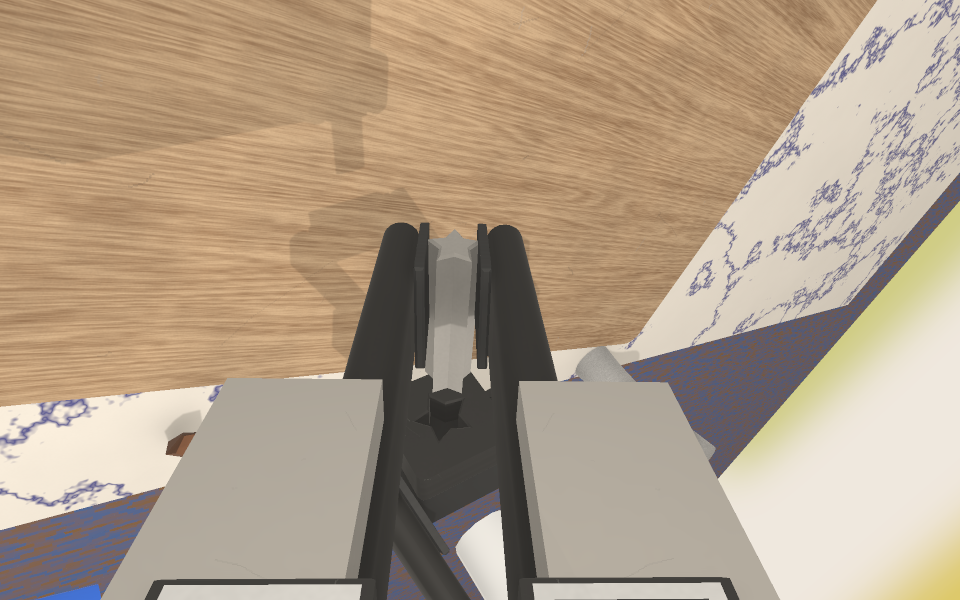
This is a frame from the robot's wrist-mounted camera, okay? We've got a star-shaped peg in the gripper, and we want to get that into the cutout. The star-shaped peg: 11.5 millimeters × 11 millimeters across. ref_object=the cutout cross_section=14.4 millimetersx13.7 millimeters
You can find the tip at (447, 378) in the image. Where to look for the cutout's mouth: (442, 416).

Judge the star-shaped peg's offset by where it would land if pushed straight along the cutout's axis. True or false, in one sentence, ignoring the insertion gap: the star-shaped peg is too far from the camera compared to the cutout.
True, it is too far from the camera.
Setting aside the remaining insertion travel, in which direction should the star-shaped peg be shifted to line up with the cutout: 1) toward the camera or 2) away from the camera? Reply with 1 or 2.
1
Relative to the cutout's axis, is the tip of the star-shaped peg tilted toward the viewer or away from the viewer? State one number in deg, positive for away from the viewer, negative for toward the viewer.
-0.7
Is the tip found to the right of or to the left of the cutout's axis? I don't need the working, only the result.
Right
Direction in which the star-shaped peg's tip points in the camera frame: [-0.07, 0.73, 0.68]
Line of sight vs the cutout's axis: 35.6 degrees
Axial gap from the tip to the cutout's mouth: 14.3 mm
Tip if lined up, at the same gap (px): (442, 382)
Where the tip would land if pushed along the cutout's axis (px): (447, 412)
